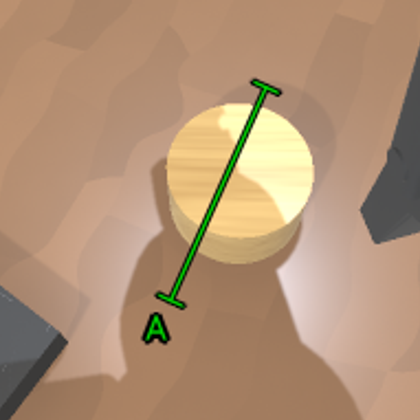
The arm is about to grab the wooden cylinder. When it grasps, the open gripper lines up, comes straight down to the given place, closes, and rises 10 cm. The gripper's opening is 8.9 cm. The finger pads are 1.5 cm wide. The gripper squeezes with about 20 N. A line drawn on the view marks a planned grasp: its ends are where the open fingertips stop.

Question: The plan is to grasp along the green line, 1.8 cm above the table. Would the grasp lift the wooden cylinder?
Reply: Yes.
